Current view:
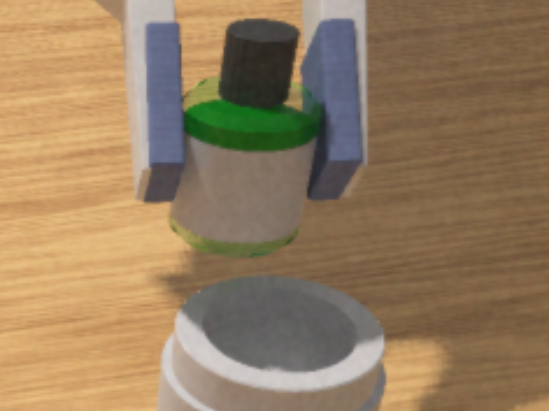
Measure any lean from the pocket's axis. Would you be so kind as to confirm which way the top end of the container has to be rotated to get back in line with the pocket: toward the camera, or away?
Toward
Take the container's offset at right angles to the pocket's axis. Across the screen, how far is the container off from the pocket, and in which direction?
12.9 mm to the left
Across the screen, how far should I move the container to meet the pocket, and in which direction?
12.9 mm to the right
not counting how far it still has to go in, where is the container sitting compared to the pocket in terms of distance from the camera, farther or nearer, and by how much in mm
farther, 16.6 mm
